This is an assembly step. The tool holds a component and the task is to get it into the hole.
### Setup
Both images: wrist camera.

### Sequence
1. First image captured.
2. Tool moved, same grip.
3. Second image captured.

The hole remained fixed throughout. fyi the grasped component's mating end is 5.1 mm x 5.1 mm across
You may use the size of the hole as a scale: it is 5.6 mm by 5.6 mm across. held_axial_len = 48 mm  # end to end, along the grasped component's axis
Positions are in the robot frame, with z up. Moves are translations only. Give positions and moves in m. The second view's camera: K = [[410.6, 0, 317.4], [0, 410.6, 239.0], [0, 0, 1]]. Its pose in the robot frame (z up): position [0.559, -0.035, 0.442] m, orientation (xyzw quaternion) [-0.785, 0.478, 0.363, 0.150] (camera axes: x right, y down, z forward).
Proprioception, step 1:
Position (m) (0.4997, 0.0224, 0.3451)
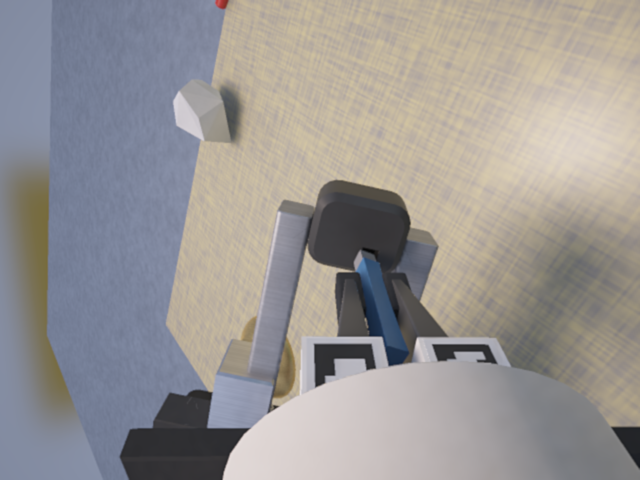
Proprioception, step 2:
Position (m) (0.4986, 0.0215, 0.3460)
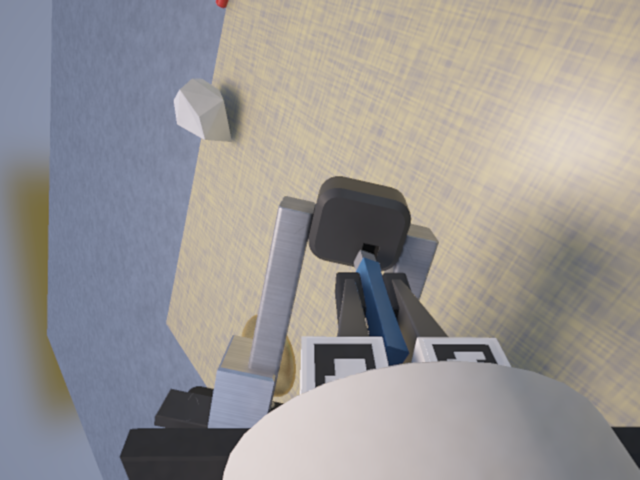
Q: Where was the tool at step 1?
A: (0.4997, 0.0224, 0.3451)
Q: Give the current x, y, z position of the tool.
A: (0.4986, 0.0215, 0.3460)
